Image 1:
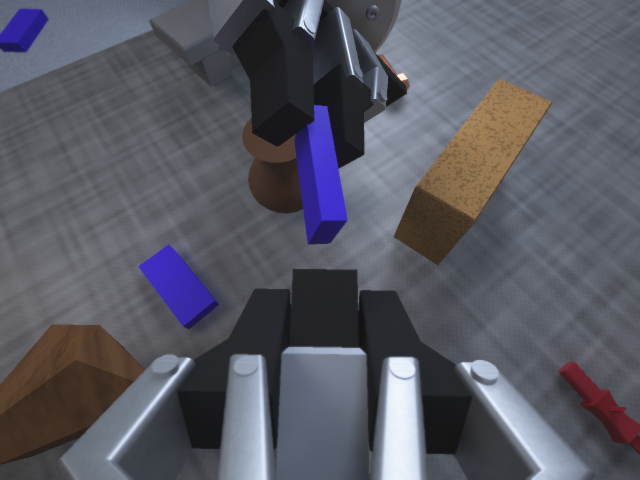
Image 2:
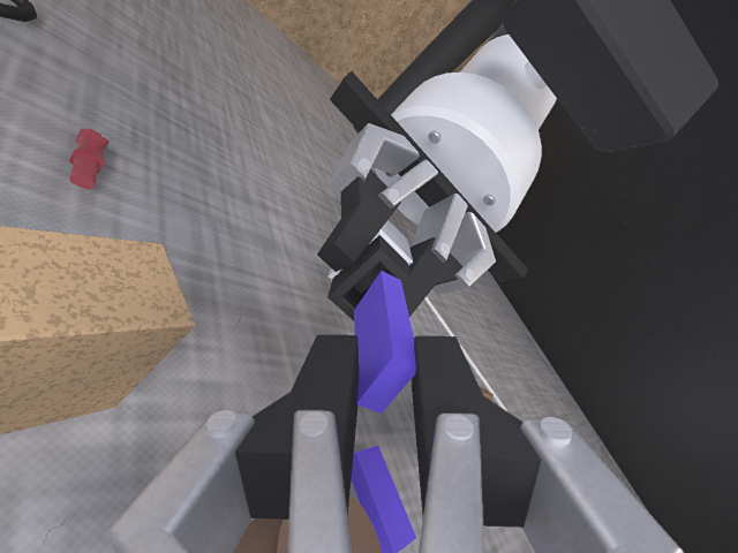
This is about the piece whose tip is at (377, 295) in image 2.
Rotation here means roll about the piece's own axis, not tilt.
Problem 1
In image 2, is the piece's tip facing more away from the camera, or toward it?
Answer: away
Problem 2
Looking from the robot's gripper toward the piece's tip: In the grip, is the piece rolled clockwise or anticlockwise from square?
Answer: clockwise
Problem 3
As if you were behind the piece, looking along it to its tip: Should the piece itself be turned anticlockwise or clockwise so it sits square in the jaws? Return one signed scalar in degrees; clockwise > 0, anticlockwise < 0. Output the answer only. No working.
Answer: -31.4
